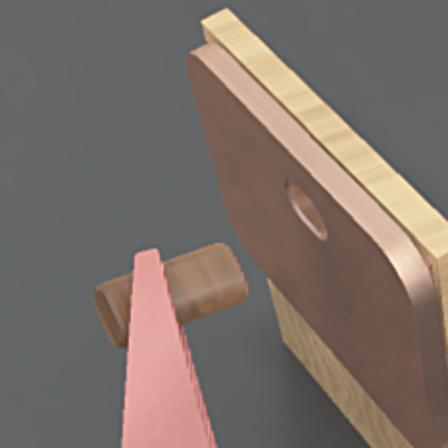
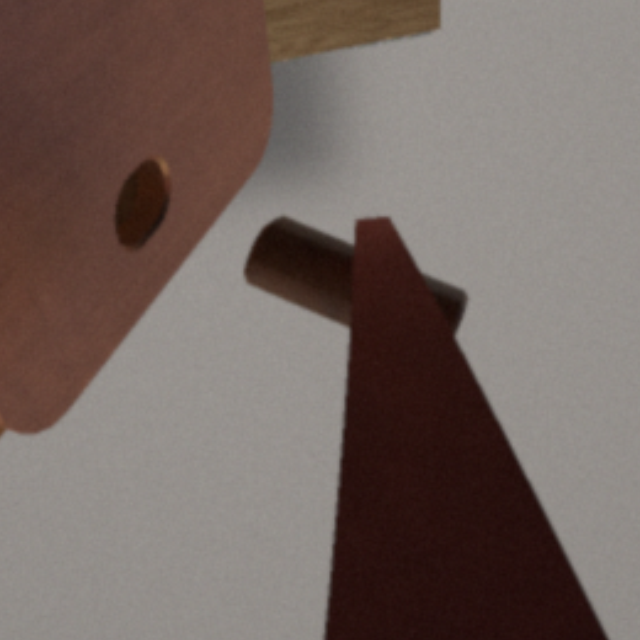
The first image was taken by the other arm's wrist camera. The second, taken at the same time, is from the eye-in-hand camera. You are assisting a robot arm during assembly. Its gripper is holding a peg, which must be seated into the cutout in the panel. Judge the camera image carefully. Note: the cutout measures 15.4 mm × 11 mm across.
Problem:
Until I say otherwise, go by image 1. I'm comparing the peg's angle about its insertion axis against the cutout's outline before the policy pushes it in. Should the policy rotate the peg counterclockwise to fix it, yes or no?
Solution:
Yes.

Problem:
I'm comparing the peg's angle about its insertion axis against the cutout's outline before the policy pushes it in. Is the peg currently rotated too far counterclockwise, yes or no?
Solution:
No.

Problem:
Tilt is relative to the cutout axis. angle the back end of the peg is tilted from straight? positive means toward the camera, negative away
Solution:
+14°

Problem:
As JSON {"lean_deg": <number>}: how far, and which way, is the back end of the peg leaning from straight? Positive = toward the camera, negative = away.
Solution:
{"lean_deg": 14}

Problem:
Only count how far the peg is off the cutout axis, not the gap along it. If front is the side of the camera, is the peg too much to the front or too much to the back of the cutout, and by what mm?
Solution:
Too much to the front, 3.7 mm.

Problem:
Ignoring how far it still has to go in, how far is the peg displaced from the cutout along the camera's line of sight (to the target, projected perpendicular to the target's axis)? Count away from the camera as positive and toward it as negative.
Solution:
-3.7 mm

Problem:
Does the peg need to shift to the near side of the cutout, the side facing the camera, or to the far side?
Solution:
far

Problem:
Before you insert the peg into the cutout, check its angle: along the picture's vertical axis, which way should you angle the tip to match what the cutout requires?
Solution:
Up

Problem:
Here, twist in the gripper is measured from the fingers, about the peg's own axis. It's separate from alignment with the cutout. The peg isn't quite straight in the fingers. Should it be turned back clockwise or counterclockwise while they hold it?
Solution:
It should be turned back counterclockwise, 24 degrees.

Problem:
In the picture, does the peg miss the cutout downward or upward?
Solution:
It misses downward in the picture.
